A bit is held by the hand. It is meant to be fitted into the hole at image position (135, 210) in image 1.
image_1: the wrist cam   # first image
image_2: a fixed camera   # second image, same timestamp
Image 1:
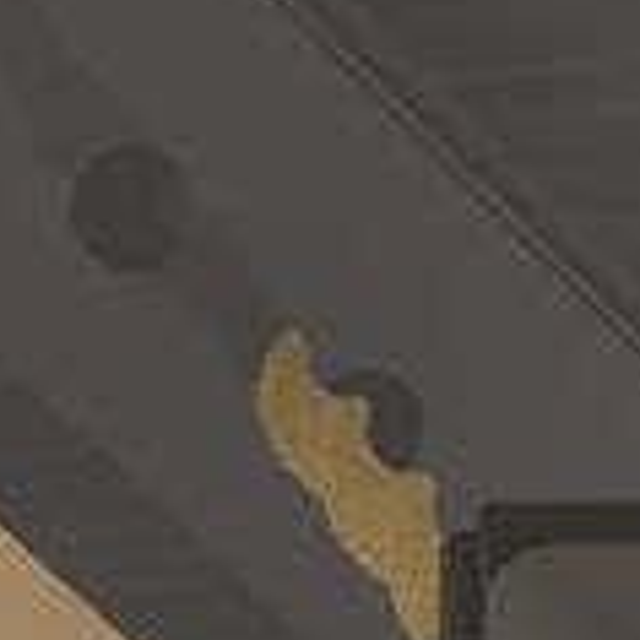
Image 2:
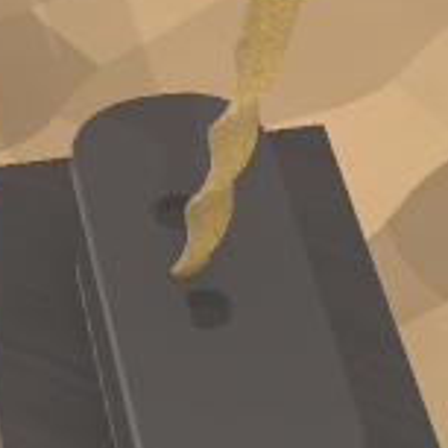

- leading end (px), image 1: [281, 376]
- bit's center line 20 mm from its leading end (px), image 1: [367, 485]
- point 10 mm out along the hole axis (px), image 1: [123, 255]
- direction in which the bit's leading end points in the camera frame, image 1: [-0.23, -0.33, 0.91]
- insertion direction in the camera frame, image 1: [0.01, -0.34, 0.94]
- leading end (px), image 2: [190, 265]
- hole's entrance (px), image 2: [178, 209]
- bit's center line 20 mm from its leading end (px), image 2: [224, 158]
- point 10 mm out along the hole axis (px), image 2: [178, 149]
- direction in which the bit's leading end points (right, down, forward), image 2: [-0.12, 0.61, 0.78]
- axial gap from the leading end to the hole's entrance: 2 mm
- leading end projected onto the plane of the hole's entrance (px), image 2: [190, 276]
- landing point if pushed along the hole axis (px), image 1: [282, 367]
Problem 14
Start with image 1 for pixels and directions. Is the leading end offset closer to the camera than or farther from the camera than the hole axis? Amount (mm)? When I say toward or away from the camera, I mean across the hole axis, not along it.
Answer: 8 mm farther
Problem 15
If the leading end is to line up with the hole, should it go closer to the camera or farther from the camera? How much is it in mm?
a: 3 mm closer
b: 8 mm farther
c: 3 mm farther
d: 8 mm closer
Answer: d
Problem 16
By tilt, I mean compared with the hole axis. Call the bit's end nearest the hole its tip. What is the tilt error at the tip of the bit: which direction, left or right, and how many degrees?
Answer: Left, 13°
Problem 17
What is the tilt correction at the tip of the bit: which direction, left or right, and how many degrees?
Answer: Right, 13°
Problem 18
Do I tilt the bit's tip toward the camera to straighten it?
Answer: Yes.
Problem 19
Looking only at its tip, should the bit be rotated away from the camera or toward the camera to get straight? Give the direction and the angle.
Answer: Toward the camera, 2°
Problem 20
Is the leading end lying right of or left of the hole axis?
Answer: right
